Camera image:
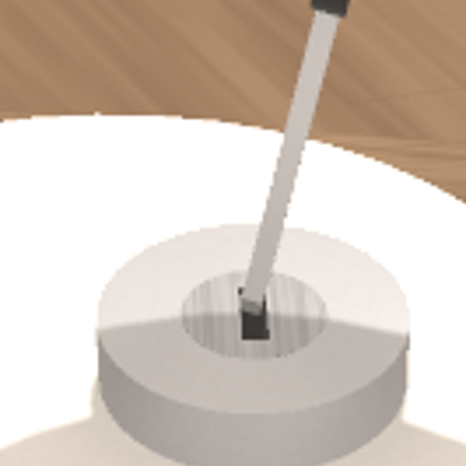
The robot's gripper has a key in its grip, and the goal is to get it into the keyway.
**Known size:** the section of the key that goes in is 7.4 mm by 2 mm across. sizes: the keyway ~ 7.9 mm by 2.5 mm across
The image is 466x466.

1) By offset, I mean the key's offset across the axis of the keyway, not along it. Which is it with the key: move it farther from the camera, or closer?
Move it farther from the camera, 1 mm.
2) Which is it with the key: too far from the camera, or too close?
Too close to the camera, 1 mm.
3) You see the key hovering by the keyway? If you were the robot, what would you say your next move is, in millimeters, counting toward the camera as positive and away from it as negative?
-1 mm
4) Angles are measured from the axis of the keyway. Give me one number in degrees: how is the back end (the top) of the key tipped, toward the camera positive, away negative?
-2°
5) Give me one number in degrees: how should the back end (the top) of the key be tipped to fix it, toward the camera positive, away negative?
+2°
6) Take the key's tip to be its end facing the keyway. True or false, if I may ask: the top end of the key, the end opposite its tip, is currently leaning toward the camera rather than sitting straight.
False
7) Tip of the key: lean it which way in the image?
Right
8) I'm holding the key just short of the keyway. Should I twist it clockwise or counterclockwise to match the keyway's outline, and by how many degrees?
Counterclockwise, 12 degrees.
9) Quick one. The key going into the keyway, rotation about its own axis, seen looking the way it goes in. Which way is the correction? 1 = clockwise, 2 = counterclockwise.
2
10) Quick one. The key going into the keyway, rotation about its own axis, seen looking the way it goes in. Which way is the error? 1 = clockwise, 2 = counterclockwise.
1
